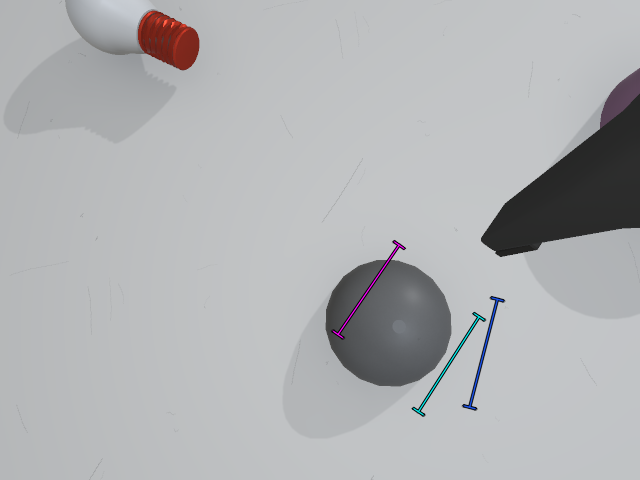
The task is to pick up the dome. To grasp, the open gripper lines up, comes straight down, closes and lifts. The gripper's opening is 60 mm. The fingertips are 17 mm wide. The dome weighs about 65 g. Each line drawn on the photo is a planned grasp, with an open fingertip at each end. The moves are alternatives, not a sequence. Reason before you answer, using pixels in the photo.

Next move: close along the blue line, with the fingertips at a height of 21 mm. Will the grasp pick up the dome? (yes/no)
Open fingertips: [469, 407] and [497, 299]
Way in: clear.
Between the pads: nothing. They close 12 mm to the side of it.
Answer: no

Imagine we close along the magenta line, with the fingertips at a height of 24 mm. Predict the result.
Open fingertips: [338, 334] and [399, 245]
Way in: a finger hits the dome at [349, 344].
Answer: A finger hits the dome on the way in.
